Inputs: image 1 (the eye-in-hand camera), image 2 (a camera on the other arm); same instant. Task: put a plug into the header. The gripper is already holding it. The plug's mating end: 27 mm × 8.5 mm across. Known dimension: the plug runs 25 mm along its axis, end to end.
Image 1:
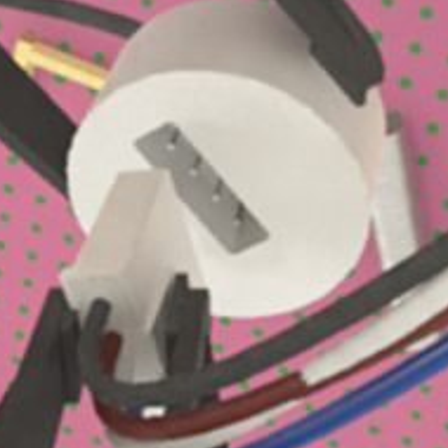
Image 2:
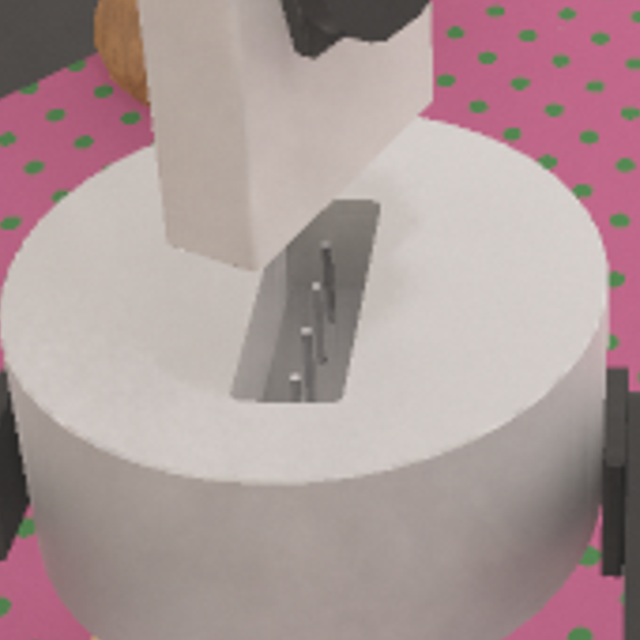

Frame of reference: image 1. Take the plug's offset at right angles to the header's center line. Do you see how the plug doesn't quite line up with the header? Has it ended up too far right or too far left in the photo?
It's ended up too far left.
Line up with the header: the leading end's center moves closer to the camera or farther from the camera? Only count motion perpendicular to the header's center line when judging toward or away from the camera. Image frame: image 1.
Farther
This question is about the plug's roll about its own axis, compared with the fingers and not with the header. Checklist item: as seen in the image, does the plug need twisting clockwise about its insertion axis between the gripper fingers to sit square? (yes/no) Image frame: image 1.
Yes
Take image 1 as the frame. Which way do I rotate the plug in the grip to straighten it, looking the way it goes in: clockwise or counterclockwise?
clockwise
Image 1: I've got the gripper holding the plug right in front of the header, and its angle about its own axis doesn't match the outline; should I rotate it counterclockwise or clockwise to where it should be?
Rotate it 24° counterclockwise.
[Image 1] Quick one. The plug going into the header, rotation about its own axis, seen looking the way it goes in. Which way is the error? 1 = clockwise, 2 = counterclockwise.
1
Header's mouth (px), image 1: (202, 190)
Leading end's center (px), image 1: (165, 238)
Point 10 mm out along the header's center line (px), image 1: (188, 228)
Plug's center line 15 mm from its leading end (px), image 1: (139, 303)
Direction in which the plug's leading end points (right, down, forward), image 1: [0.16, -0.53, 0.83]
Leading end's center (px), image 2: (307, 169)
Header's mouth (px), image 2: (310, 294)
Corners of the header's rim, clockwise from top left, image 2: (282, 198), (382, 200), (341, 404), (227, 401)
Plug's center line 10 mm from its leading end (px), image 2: (299, 62)
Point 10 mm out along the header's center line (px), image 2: (302, 197)
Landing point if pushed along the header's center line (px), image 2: (318, 313)
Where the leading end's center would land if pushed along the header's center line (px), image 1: (187, 182)
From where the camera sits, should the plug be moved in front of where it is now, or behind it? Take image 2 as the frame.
behind
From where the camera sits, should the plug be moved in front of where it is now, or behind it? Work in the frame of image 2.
behind
